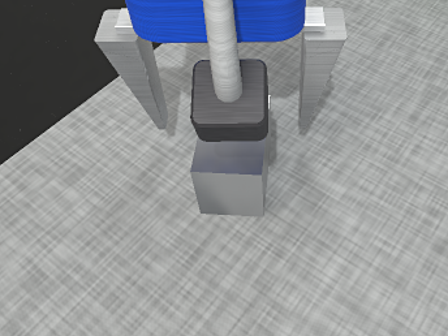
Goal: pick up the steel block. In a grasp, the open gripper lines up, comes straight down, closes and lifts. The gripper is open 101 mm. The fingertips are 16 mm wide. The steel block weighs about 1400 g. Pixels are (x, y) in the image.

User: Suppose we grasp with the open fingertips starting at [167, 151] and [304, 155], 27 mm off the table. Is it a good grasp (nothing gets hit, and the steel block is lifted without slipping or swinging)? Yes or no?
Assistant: Yes
